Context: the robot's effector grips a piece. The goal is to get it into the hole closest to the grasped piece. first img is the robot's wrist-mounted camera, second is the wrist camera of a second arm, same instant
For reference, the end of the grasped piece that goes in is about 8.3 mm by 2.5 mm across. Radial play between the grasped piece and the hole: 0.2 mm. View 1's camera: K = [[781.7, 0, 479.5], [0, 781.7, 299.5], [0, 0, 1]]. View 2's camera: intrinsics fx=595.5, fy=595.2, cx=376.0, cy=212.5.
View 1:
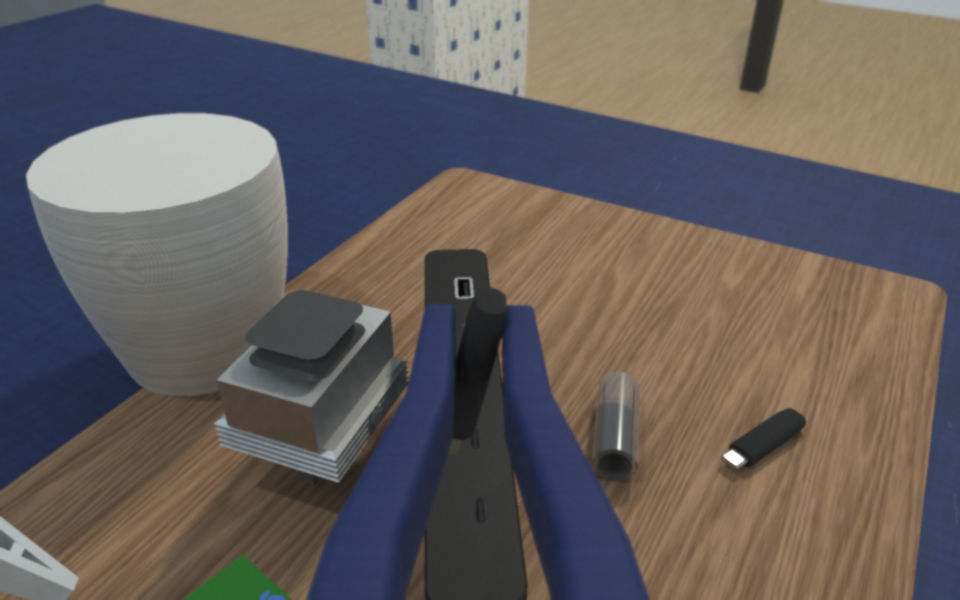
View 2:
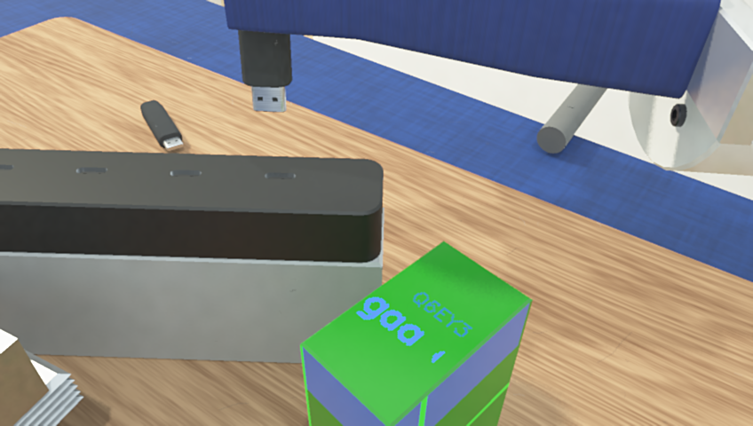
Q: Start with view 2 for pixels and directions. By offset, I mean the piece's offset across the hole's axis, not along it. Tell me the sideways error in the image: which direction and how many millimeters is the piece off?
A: Left, 1 mm
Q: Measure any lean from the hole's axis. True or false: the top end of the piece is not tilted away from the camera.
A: False
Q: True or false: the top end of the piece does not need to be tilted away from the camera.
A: True
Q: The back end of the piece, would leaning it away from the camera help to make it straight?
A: No
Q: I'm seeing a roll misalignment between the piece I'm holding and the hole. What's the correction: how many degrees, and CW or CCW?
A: 3° CCW
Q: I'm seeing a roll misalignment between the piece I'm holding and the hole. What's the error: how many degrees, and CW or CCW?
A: 3° CW
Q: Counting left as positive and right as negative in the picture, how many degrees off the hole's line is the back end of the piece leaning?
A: -3°
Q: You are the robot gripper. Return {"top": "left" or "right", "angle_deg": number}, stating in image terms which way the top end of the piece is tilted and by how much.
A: {"top": "right", "angle_deg": 3}
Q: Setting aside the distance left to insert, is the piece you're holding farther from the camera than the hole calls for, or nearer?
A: Nearer
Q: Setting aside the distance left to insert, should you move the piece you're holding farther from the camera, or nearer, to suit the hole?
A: Farther
